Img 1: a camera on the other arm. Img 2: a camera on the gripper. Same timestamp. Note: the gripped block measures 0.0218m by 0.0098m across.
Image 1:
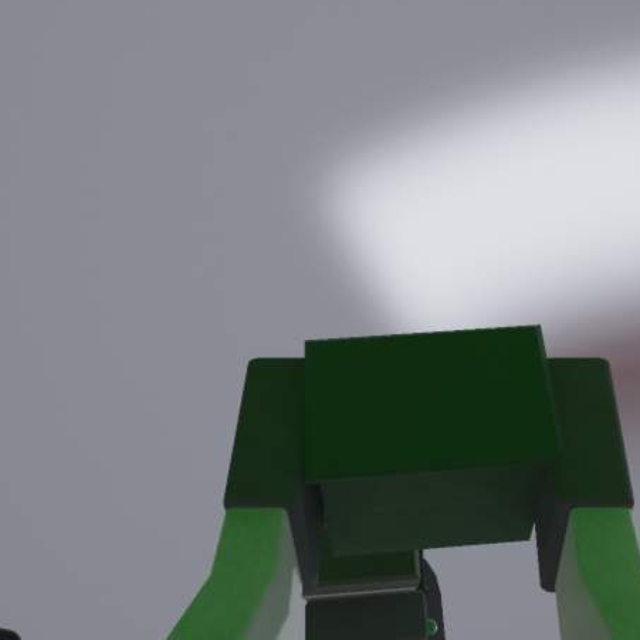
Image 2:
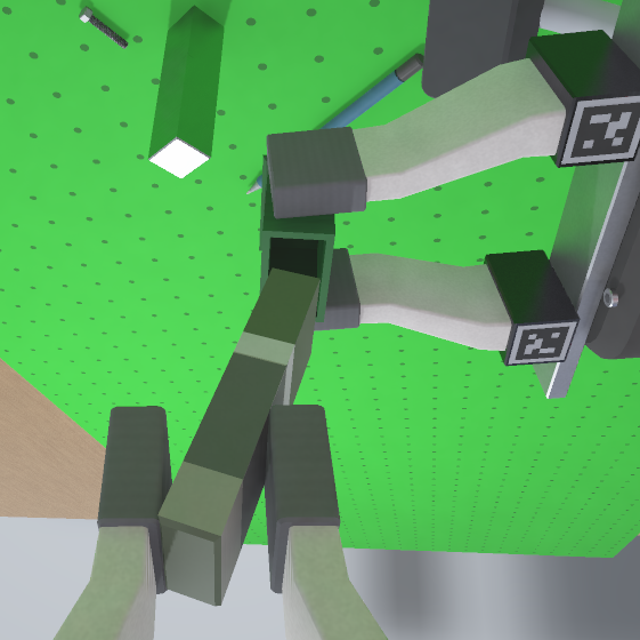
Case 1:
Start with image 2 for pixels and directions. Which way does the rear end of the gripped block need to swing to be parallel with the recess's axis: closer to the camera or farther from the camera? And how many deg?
1° farther
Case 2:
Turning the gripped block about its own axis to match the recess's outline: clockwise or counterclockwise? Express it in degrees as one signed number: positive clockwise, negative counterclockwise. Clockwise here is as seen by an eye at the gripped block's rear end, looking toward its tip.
0
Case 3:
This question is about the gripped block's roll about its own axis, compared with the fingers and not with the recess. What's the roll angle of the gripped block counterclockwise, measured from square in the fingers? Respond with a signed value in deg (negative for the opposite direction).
0
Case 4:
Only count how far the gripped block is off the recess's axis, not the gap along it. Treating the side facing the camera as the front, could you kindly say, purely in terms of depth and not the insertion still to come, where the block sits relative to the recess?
In front of it
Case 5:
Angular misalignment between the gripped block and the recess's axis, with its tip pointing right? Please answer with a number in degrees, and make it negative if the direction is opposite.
+14
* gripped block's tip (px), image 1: [355, 552]
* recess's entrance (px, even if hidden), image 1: [427, 493]
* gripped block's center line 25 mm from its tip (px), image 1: [358, 566]
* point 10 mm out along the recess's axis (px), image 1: [426, 519]
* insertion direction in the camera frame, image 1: [0.01, -0.64, -0.77]
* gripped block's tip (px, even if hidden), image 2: [293, 310]
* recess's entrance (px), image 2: [294, 278]
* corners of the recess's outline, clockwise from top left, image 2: [270, 237], [326, 240], [317, 316], [265, 313]
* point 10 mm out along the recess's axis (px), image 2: [293, 307]
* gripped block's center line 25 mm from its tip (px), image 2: [258, 397]
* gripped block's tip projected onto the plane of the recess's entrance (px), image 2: [295, 239]
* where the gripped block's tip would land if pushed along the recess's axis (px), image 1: [347, 496]
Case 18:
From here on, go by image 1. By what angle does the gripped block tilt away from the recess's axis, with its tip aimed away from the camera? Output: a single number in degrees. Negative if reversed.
-14
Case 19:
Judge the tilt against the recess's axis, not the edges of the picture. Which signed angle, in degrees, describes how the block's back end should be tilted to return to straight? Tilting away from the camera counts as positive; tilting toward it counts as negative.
-14°
